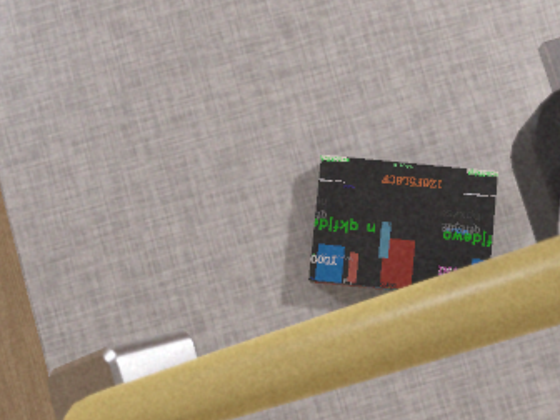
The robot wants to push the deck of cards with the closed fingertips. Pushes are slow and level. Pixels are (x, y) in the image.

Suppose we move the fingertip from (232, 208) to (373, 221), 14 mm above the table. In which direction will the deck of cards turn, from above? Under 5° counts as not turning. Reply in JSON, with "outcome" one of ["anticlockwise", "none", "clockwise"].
{"outcome": "none"}
